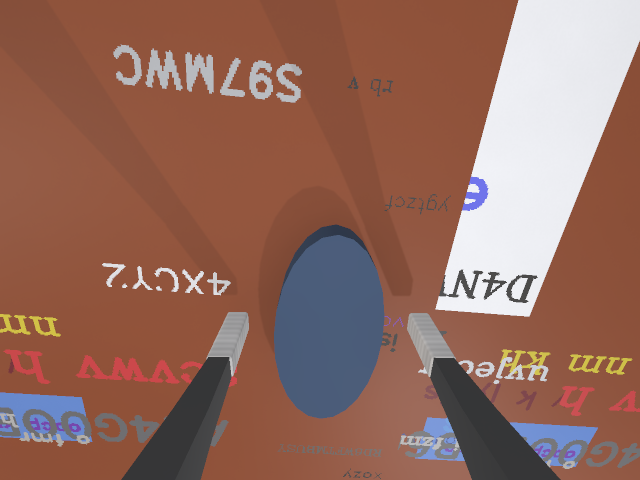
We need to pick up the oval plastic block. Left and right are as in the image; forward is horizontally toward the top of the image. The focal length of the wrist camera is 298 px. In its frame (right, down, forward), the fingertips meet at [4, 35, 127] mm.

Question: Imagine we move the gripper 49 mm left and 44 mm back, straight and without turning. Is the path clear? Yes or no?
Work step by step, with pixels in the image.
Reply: Path of the gripper's tip: [328, 321] to [225, 400]
Height above the table: 10 mm to 10 mm
After 16 mm, a finger hits the oval plastic block at [379, 337].
Answer: No
